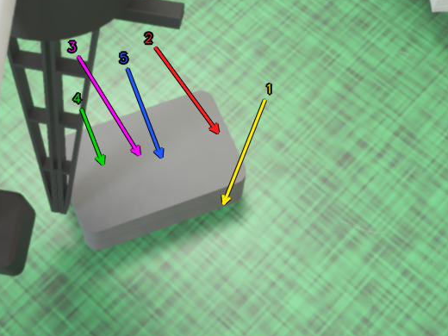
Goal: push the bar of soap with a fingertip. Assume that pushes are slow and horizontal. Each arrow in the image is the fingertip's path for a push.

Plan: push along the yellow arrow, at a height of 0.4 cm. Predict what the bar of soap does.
It slides, and turns clockwise by about 20° (seen from above).
